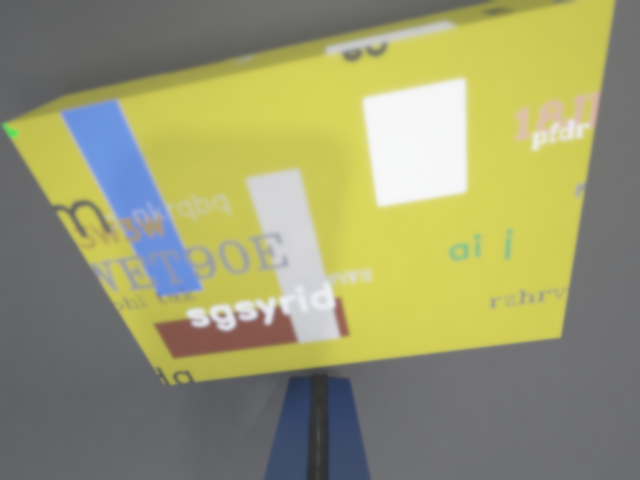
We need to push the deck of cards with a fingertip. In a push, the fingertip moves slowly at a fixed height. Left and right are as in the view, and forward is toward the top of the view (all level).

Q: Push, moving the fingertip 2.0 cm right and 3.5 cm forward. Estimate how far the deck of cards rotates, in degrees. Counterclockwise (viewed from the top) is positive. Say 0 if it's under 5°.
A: 20
